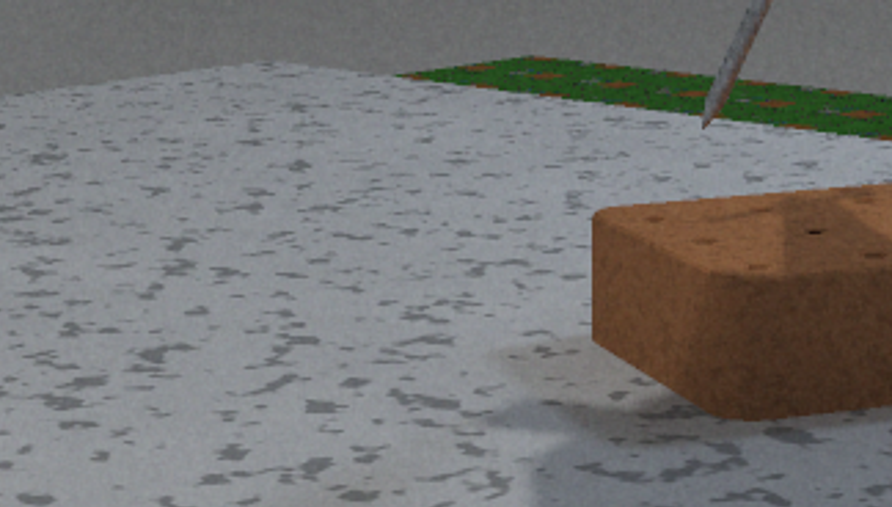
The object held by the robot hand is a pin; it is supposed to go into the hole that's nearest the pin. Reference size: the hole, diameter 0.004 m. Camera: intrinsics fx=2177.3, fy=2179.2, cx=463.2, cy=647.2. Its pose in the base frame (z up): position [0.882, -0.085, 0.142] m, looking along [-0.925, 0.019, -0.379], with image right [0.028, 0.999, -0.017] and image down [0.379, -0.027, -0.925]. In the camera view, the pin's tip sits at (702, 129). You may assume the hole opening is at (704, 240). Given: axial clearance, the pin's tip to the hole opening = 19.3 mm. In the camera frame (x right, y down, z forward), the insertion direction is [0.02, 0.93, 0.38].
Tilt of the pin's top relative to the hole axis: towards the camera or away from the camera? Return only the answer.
towards
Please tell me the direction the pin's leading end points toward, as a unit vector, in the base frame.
[-0.26, -0.35, -0.90]
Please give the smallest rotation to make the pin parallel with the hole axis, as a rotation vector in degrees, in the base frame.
[21, -15, 0]
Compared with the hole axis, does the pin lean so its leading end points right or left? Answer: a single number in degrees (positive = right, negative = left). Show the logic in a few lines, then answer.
Leading end at (702, 129)
20 mm back along its center line: (749, 27)
If it were straight, that would be at (705, 12)
The difference has a component of 44.2 px right
At about 5.79 px/mm, that's 44.2 / 5.79 = 7.6 mm
Its top leans asin(7.6 / 20) = 22° that way, so its leading end points left
Final answer: -22
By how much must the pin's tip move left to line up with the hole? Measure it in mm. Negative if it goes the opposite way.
-0.7
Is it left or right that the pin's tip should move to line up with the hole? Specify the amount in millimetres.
right, 0.7 mm
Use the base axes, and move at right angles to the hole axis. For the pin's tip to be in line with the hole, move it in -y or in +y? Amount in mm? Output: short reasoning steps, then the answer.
Move right ≈ 0.7 mm, along [0.13, 0.99, 0.00]
Move away from the camera ≈ -3.3 mm, along [-0.99, 0.13, 0.00]
y: 0.7 × 0.99 + -3.3 × 0.13 = 0.3 mm
Final answer: +y, 0.3 mm
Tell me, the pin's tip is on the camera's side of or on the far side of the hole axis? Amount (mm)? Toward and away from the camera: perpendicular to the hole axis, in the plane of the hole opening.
Can't tell exactly from this view: somewhere between 0.0 mm and 11.0 mm to the far side. I'd look again from closer, or from another side.
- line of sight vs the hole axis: 78 degrees
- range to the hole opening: 40.2 cm
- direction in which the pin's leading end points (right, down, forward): [-0.34, 0.75, 0.57]
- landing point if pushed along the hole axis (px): (700, 237)
